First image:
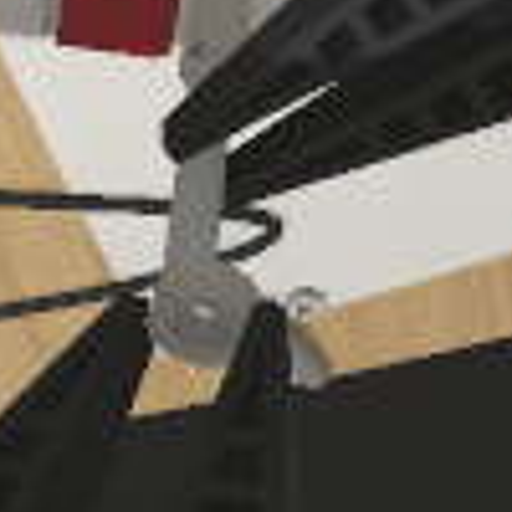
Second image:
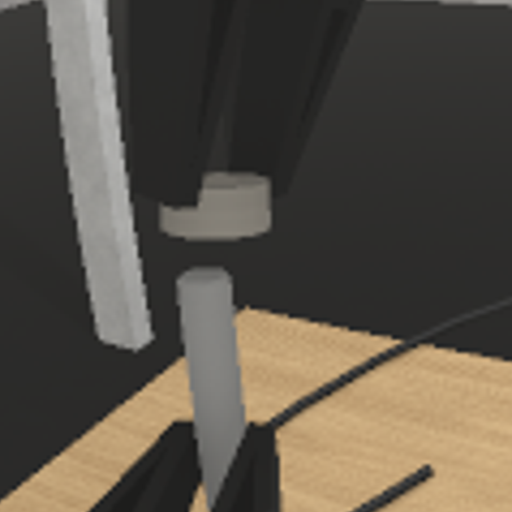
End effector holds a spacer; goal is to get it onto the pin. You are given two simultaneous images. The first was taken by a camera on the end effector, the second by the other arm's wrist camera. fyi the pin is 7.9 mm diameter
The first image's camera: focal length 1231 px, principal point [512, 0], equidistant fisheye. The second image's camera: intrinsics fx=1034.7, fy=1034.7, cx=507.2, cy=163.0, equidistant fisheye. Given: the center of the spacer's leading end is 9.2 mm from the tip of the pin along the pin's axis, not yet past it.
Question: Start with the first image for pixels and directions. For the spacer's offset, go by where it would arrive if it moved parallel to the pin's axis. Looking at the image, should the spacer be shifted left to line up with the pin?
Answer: Yes
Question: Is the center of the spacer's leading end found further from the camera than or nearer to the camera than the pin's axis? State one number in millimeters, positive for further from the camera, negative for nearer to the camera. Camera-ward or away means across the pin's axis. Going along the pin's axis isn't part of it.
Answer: -9.2
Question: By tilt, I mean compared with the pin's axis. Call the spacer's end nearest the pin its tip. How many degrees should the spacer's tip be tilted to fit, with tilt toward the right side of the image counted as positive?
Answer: -5.3°
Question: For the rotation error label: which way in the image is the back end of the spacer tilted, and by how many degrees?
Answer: Left, 5.3°
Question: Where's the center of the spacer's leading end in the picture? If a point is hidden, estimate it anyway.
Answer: [208, 295]
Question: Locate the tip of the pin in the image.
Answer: [187, 289]
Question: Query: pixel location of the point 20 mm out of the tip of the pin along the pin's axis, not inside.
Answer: [176, 398]
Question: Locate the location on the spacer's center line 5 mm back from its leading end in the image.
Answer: [203, 323]
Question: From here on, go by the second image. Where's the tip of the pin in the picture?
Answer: [203, 275]
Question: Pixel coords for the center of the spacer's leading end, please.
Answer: [216, 228]
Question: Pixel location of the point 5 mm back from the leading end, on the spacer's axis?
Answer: [215, 191]
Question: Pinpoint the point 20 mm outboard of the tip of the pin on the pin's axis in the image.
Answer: [191, 138]
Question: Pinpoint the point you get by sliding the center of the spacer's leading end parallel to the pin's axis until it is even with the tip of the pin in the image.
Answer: [222, 293]
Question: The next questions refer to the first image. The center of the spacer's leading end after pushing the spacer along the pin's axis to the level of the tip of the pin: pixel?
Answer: [213, 247]
